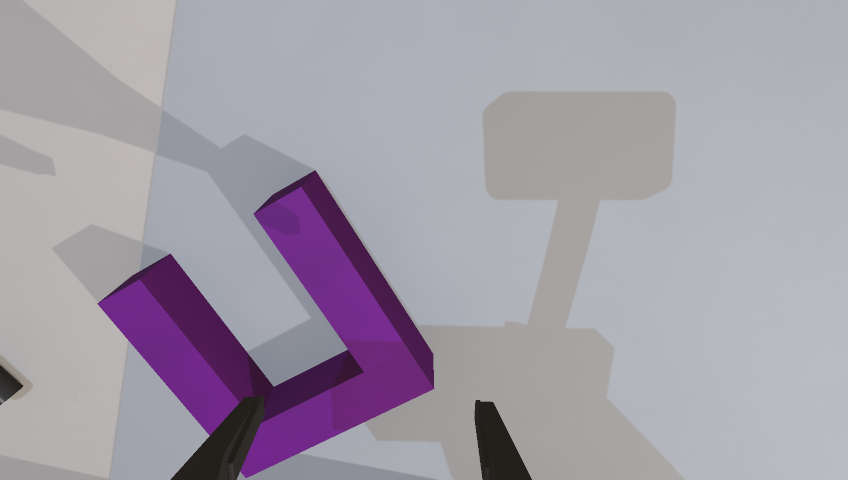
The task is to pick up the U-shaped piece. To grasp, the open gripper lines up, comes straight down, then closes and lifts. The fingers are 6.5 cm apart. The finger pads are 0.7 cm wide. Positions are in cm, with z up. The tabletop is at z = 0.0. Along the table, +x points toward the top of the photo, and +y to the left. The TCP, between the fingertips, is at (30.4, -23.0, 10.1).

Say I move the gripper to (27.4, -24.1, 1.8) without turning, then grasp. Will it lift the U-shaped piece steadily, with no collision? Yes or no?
Yes

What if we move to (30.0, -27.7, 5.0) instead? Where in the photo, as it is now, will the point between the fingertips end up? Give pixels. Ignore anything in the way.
(498, 333)

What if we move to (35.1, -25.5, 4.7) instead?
(445, 210)
